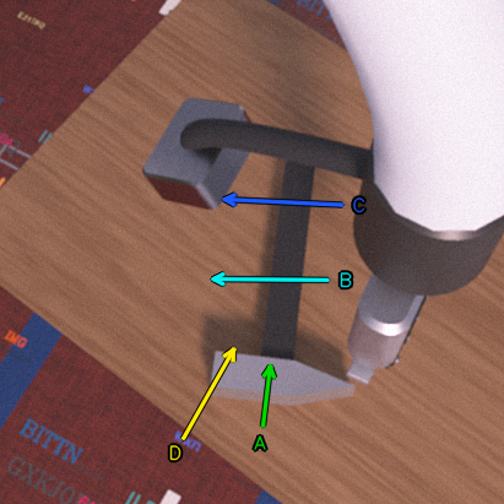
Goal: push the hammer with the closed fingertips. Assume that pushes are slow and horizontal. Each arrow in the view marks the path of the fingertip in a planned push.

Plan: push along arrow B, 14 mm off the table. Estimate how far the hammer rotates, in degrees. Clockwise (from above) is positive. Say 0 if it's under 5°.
-51
